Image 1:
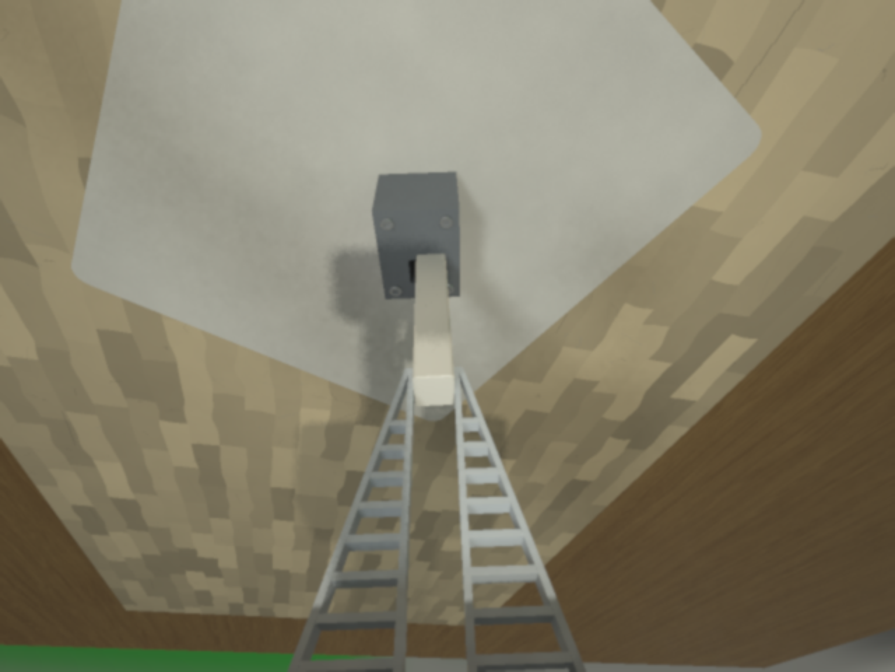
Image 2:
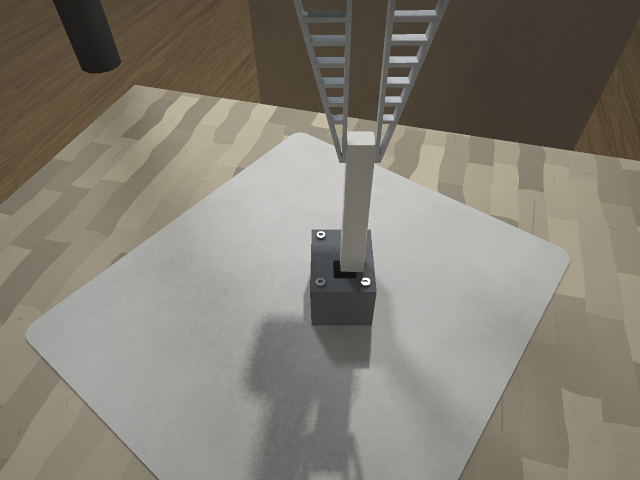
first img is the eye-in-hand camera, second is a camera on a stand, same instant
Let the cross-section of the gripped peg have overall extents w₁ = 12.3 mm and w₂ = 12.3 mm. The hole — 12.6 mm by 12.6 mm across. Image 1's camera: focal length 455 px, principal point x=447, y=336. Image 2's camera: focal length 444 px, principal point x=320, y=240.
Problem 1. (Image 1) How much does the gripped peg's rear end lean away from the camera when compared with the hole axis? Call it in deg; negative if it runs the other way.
-6
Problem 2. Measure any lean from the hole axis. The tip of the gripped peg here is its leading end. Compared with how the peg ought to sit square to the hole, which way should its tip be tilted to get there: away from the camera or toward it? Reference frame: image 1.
Toward it
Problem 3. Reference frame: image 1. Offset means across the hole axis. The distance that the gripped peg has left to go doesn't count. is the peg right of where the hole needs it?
yes
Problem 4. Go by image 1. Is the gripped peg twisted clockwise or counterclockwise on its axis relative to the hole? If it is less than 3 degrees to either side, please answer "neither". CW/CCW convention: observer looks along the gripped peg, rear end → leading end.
neither
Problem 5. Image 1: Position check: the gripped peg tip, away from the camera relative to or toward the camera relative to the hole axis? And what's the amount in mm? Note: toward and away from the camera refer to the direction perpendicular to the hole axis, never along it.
toward, 3 mm
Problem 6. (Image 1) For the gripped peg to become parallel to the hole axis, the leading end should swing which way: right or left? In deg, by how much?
right, 1 degree
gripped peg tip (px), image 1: x=431, y=266
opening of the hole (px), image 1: x=423, y=271
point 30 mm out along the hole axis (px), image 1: x=422, y=316
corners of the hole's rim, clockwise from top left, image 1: x=407, y=260, x=437, y=259, x=438, y=282, x=410, y=283
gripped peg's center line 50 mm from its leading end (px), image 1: x=433, y=337
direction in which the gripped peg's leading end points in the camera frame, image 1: [-0.04, -0.61, 0.79]
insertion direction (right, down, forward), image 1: [-0.02, -0.69, 0.72]
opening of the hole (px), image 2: x=344, y=269
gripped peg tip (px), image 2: x=351, y=264
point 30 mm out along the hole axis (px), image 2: x=346, y=231
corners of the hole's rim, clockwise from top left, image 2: x=333, y=260, x=355, y=260, x=357, y=278, x=333, y=278
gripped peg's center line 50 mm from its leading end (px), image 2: x=357, y=188
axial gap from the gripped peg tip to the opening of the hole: 1 mm
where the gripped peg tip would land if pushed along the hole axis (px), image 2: x=351, y=265
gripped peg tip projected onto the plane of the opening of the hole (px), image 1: x=431, y=265
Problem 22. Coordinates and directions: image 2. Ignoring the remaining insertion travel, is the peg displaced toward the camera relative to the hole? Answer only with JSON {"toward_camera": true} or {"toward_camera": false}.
{"toward_camera": false}
